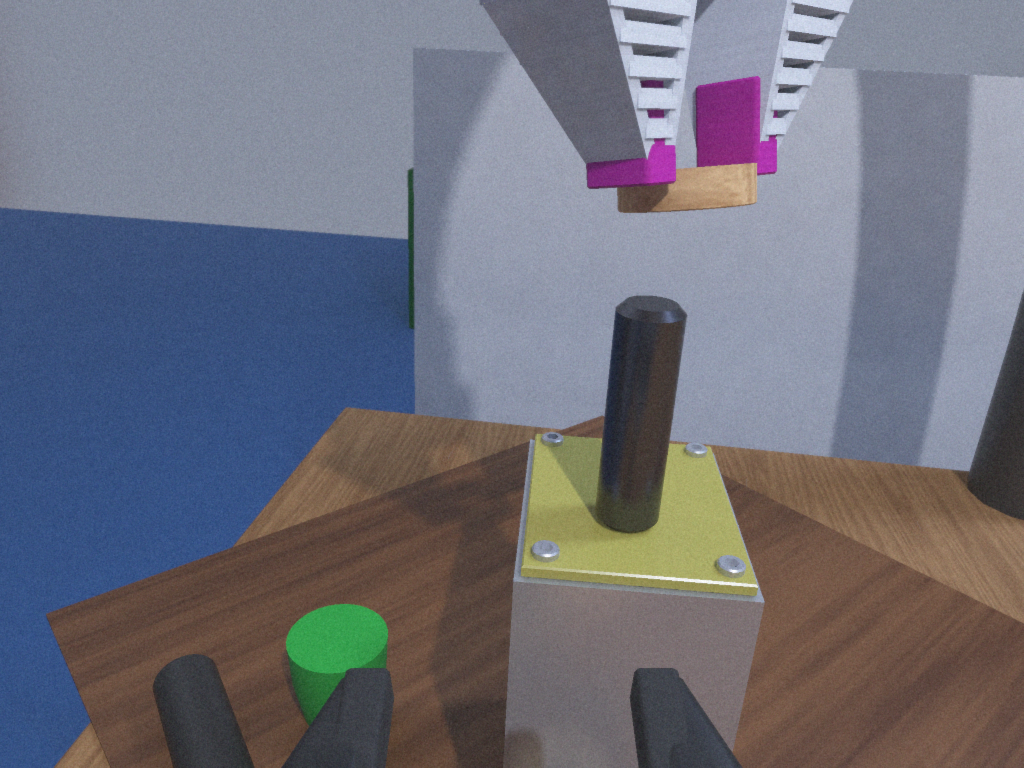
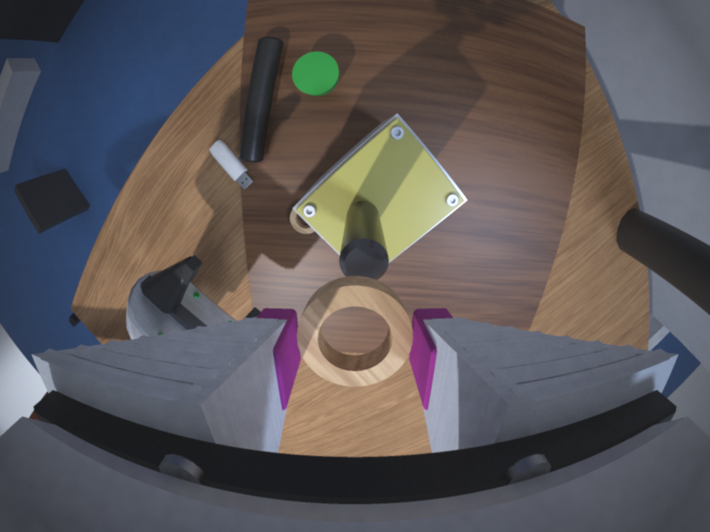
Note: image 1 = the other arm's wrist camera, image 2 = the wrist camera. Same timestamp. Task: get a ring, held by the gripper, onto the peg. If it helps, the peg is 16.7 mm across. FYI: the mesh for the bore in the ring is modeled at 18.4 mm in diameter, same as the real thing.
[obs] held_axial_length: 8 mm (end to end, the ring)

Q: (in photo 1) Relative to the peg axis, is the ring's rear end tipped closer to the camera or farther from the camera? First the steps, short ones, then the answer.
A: Leading end at (686, 207)
10 mm back along its center line: (685, 158)
If it were straight, that would be at (692, 158)
The difference has a component of 0.7 px farther from the camera
At about 0.56 px/mm, that's 0.7 / 0.56 = 1.2 mm
Its rear end leans asin(1.2 / 10) = 7° that way, so its leading end points closer to the camera
=> Farther

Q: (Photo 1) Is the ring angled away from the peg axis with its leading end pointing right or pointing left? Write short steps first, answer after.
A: Leading end at (686, 207)
10 mm back along its center line: (685, 158)
If it were straight, that would be at (692, 158)
The difference has a component of 7.1 px left
At about 4.9 px/mm, that's 7.1 / 4.9 = 1.4 mm
Its rear end leans asin(1.4 / 10) = 8° that way, so its leading end points right
=> Right

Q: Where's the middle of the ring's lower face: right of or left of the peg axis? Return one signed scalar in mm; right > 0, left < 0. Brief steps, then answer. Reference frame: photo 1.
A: Leading end at (686, 207), peg at (652, 303)
Gap along the axis ≈ 23.6 mm
Pushed straight on, it lands at (672, 313)
Its miss has a component of 21.0 px right
Scale that way ≈ 4.44 px/mm
Offset = 21.0 / 4.44 = 4.7 mm
=> 4.7

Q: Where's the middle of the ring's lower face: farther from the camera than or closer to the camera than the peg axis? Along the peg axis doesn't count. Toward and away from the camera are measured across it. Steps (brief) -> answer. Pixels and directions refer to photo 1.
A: Photo 1: leading end at (686, 207), peg at (652, 303)
Photo 2: leading end at (355, 326), peg at (364, 264)
Let g be the gap along the axis, d the offset away from photo 1's camera, and s the offset to the right in photo 1
s ≈ 4.7 mm
In photo 1 it looks 20.8 mm out along the axis: 0.96 g + 0.29 d = 20.8
In photo 2 it looks -2.8 mm across the axis (right is positive): 0.84 d + 0.54 s = -2.8
Solving: g = 23.6 mm, d = -6.4 mm
=> Closer

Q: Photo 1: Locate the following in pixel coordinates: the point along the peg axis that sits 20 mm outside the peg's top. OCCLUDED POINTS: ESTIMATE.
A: (662, 217)

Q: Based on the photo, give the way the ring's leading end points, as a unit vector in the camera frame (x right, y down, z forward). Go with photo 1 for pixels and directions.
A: [0.07, 0.96, 0.25]

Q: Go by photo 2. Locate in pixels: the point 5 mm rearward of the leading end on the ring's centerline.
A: (355, 335)

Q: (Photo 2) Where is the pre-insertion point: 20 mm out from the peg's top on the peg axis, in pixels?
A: (364, 295)

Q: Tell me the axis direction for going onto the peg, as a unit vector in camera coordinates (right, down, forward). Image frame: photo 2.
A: [0.02, -0.43, 0.90]

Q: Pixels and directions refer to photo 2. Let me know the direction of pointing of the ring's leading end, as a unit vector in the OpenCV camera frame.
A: [0.00, -0.25, 0.97]

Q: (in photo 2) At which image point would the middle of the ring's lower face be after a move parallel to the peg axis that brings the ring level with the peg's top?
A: (356, 284)
